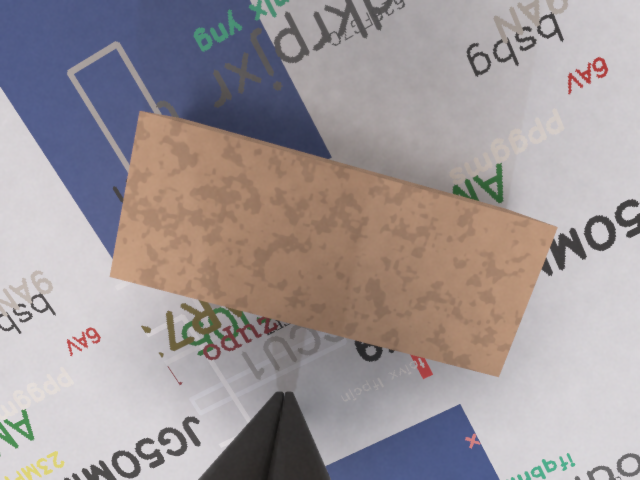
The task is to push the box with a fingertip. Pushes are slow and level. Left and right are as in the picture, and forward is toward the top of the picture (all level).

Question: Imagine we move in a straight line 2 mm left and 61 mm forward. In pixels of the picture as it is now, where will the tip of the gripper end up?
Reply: [272, 208]

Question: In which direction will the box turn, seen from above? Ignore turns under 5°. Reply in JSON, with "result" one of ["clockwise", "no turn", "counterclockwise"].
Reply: {"result": "clockwise"}
